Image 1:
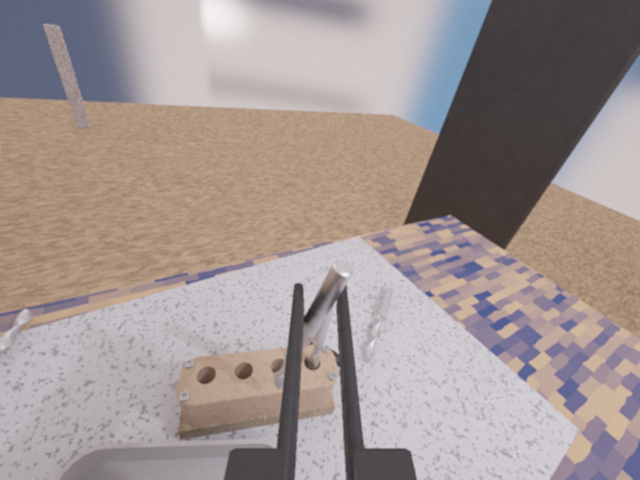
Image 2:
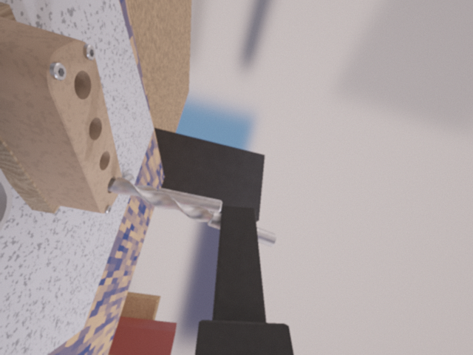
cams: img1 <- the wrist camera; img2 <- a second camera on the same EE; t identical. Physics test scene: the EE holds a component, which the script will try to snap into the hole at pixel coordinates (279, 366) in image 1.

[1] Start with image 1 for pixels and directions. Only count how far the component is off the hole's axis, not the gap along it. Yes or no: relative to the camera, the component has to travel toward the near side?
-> No
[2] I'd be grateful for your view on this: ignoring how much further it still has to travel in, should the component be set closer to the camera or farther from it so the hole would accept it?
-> farther
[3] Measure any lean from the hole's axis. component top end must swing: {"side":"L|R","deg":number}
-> {"side":"L","deg":12}
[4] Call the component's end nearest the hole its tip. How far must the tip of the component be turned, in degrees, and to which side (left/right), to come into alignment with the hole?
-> 12 degrees, right
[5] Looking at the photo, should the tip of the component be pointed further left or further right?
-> It should be pointed further right.
